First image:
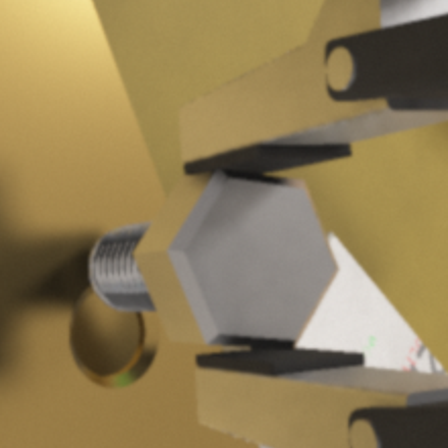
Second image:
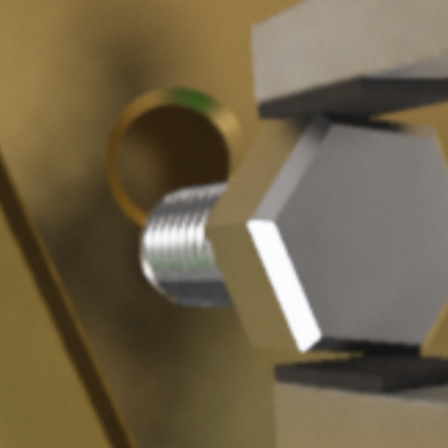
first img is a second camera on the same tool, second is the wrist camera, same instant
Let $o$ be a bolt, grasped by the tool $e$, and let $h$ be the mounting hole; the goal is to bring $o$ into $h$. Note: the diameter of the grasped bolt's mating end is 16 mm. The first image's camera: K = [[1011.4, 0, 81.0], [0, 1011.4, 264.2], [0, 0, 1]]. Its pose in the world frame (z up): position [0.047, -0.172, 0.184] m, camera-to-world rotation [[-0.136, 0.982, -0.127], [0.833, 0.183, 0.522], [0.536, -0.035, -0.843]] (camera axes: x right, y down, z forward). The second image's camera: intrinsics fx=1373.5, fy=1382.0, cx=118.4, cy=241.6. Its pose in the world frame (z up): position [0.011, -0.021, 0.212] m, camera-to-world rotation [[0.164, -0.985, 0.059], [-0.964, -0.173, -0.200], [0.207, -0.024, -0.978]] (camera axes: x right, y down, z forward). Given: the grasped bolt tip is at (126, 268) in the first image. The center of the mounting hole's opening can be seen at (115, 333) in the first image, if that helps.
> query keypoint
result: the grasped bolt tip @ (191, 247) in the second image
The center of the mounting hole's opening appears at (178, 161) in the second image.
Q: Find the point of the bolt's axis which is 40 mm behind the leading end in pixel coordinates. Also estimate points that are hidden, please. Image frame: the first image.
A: (241, 261)

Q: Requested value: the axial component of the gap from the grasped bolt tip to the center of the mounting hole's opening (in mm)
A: 4.7 mm

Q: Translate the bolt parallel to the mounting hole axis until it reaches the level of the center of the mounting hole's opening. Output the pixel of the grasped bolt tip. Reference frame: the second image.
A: (182, 247)

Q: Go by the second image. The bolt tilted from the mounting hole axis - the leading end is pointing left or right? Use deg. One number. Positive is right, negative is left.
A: -10.3

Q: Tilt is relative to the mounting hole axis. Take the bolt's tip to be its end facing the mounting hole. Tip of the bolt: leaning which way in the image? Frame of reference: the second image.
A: Left

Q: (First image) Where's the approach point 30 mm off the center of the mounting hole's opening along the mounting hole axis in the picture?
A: (220, 337)

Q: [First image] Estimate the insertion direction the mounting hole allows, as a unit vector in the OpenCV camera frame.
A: [-0.54, 0.03, 0.84]

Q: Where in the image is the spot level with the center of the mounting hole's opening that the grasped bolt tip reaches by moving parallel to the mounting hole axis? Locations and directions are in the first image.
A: (112, 269)

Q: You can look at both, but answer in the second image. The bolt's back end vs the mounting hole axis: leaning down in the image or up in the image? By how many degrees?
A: up, 0.4°

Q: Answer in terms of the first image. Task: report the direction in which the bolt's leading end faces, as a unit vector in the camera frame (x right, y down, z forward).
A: [-0.38, 0.03, 0.93]

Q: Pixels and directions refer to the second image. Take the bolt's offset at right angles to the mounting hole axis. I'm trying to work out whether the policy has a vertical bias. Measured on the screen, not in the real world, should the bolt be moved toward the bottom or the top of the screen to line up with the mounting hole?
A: Top

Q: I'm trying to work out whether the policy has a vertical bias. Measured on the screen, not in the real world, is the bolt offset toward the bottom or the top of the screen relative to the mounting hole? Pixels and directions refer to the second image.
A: Bottom

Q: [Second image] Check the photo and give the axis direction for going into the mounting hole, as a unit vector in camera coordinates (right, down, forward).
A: [-0.21, 0.02, 0.98]

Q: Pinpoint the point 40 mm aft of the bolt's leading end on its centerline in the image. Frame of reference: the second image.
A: (348, 237)

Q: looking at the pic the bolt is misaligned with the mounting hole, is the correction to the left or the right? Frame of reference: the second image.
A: to the left

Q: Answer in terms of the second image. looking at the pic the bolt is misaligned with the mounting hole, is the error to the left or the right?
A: to the right

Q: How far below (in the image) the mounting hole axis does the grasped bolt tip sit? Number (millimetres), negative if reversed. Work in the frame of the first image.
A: -11.9

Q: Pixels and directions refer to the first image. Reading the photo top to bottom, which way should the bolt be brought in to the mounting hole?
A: Toward the bottom
